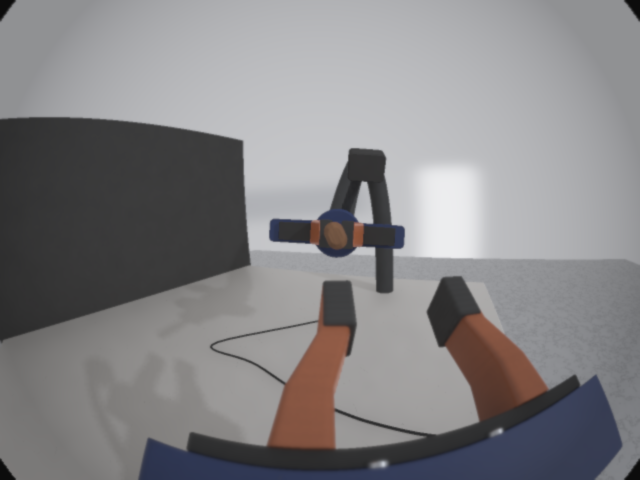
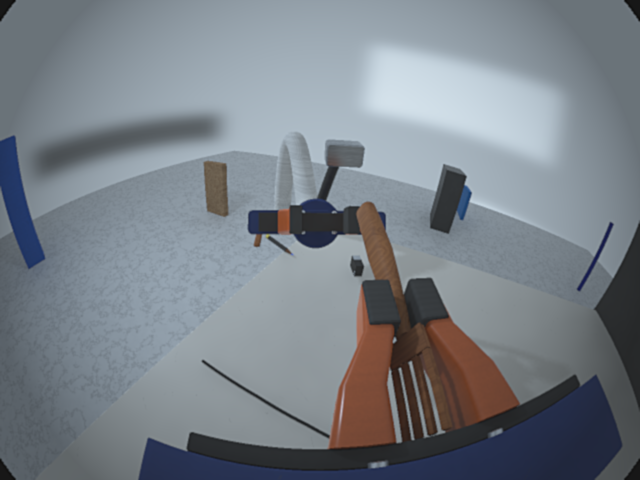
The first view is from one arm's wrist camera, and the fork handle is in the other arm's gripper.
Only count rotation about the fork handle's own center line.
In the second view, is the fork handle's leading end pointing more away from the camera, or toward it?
away
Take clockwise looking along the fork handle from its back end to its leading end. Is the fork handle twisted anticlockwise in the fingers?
no
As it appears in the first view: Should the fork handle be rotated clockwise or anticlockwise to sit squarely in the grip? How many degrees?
27° clockwise
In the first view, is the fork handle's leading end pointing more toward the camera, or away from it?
toward
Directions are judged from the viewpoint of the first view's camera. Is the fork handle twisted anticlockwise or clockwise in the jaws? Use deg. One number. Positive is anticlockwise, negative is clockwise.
27
